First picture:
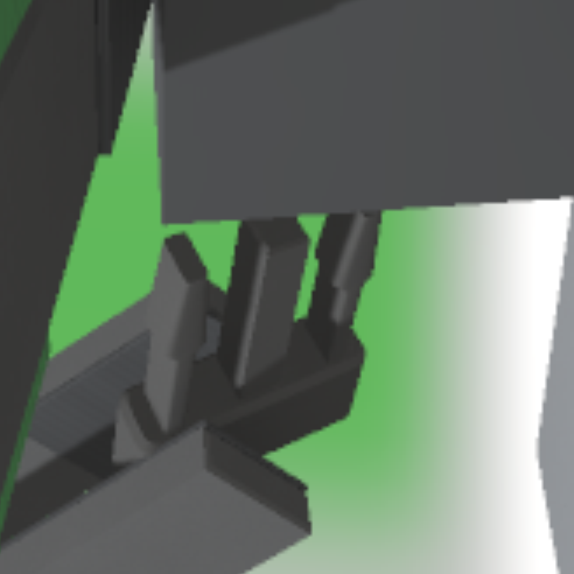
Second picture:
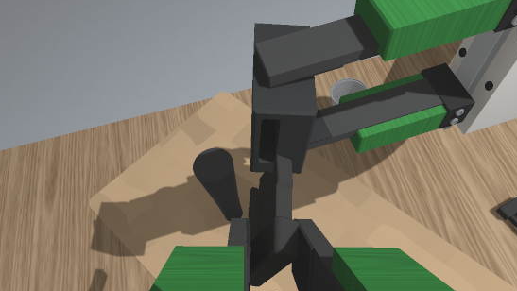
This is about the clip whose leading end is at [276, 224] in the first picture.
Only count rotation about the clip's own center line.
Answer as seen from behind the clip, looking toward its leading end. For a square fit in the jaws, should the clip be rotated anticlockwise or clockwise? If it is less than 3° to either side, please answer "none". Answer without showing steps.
Anticlockwise
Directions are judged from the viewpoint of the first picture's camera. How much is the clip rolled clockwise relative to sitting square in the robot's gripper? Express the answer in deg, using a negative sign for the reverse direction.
-22
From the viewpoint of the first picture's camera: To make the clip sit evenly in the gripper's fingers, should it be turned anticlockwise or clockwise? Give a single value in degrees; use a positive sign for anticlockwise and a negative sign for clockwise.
-22
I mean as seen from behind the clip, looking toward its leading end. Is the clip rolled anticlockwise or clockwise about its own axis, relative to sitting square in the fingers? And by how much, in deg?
Clockwise, 22°
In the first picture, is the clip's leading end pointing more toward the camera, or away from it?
Toward
